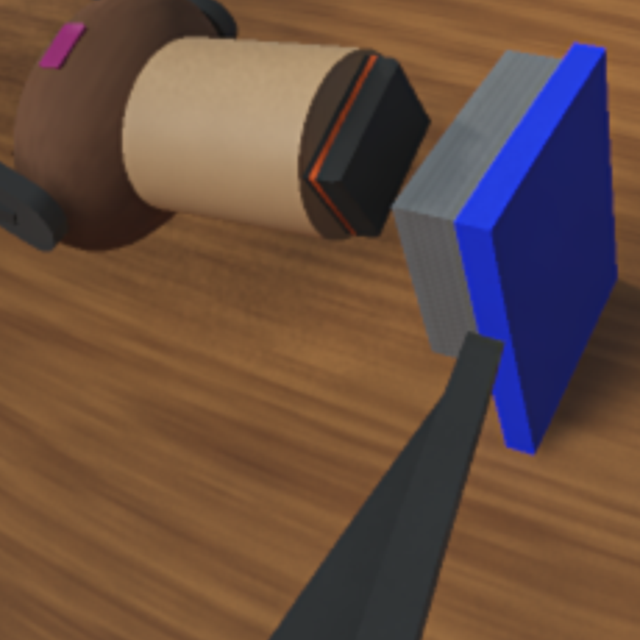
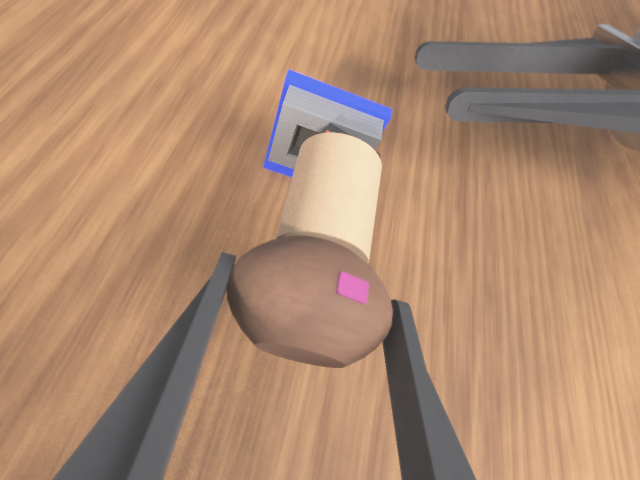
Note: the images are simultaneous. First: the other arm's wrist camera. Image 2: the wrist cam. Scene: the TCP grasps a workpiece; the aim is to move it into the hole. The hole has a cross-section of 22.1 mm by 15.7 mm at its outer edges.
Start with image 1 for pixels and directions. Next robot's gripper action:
Swing the workpiece's back end 3 degrees toward the top of the picture and 2 degrees to the near side, pivoting on its tip. Roll it 16 degrees counterclockwise, as seen from its back end. Move the workpiece 4.8 mm toward the bottom of the picture and 13.2 mm to the far side. Then slide it straight in.
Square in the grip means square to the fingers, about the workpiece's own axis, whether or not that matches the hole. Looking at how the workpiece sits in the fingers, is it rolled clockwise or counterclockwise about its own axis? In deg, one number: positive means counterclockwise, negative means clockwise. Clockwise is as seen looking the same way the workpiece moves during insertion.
-16
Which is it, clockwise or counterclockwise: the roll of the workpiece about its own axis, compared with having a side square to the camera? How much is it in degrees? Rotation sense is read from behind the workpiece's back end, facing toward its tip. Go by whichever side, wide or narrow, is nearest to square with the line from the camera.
Counterclockwise, 31 degrees
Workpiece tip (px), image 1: (388, 149)
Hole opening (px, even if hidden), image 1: (467, 199)
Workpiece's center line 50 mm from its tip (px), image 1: (145, 119)
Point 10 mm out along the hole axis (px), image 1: (411, 186)
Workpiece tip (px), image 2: (343, 148)
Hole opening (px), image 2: (320, 151)
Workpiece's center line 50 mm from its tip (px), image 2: (315, 283)
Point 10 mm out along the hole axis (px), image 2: (315, 170)
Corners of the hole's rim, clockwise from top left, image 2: (298, 126), (354, 147), (340, 172), (288, 154)
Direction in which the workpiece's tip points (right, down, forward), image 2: [0.18, -0.87, 0.45]
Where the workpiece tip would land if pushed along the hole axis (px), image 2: (346, 132)
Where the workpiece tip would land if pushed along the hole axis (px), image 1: (437, 158)
